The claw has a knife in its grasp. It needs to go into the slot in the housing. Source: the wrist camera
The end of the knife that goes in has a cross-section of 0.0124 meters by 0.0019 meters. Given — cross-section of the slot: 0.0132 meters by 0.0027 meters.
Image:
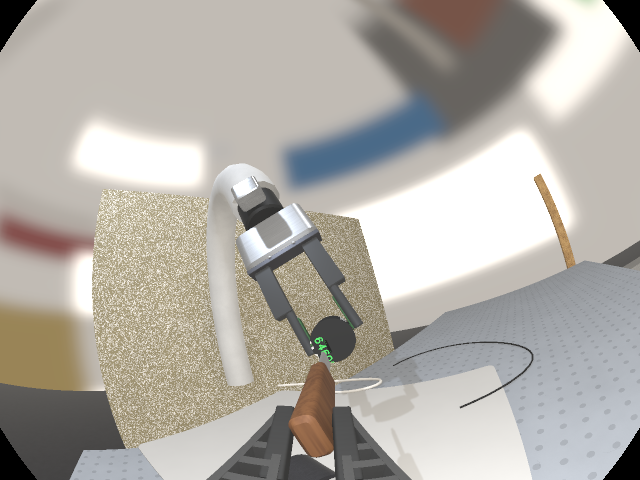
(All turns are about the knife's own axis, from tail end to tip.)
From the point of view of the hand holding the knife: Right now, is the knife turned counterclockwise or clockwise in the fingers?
counterclockwise
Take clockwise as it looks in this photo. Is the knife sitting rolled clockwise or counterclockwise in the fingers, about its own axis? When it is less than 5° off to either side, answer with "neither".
counterclockwise
